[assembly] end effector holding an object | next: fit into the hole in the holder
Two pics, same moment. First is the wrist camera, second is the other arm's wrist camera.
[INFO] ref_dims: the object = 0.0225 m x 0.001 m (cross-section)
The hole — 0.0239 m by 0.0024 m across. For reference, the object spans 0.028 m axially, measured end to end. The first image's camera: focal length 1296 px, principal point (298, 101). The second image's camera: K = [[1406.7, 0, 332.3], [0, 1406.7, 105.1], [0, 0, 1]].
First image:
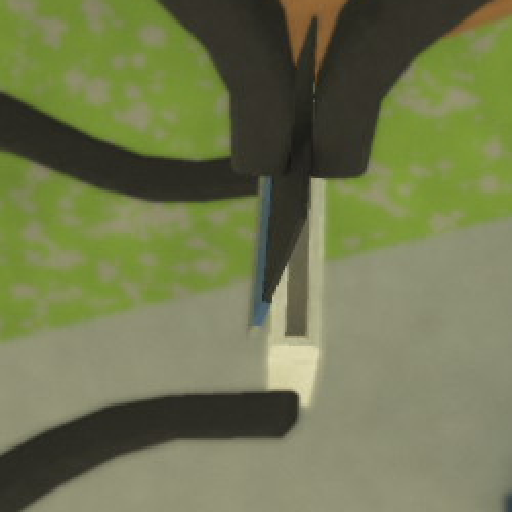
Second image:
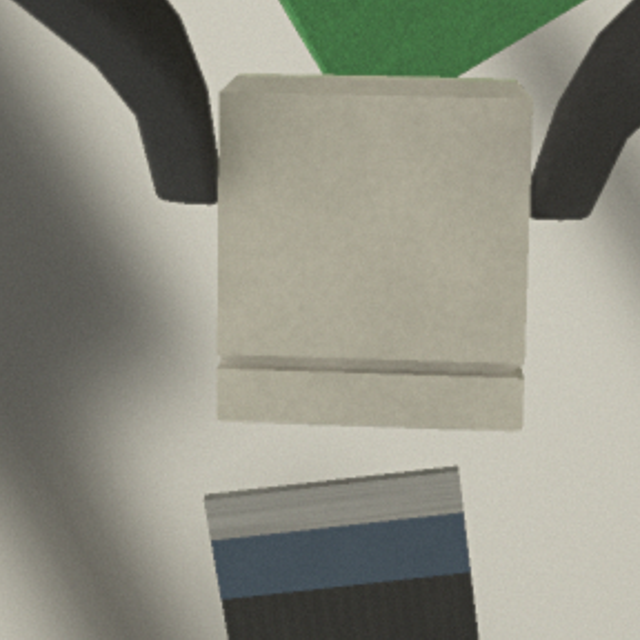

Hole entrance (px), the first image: (299, 233)
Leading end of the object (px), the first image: (258, 245)
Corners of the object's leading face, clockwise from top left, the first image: (261, 158), (269, 159), (255, 340), (245, 339)
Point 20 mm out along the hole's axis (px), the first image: (306, 168)
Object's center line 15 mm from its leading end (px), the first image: (283, 181)
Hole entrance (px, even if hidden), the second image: (369, 418)
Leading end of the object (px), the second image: (330, 482)
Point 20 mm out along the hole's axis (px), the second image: (365, 629)
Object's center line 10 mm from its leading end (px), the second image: (345, 582)
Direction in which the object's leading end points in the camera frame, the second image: [-0.13, -0.96, -0.25]
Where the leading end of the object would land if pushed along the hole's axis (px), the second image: (331, 434)
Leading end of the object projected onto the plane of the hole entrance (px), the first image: (258, 258)
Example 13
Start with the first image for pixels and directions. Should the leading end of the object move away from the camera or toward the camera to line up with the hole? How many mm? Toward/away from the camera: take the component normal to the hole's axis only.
3 mm away
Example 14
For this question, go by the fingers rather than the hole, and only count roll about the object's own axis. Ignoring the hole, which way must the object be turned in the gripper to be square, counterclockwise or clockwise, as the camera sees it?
It must be turned counterclockwise in the gripper.
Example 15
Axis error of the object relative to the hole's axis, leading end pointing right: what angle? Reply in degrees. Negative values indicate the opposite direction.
-9
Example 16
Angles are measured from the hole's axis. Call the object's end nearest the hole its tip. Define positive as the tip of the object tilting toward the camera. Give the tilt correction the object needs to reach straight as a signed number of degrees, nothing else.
-8
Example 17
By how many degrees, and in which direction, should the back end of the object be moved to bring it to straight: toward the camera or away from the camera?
8°, toward the camera
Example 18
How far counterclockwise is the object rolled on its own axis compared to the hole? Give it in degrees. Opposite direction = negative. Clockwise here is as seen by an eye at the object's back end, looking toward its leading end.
-2
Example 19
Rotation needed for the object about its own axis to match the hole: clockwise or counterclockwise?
Counterclockwise
